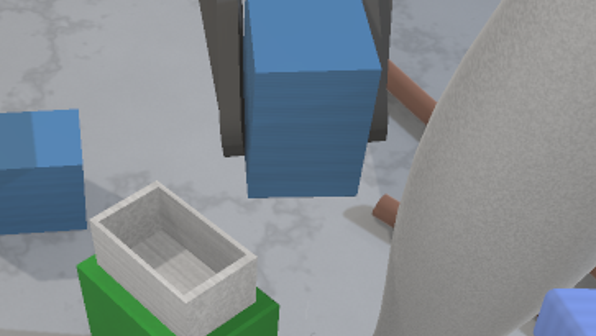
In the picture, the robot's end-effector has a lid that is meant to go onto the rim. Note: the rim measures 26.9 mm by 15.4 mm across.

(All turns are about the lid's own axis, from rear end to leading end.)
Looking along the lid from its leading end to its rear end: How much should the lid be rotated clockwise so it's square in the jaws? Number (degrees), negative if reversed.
-3
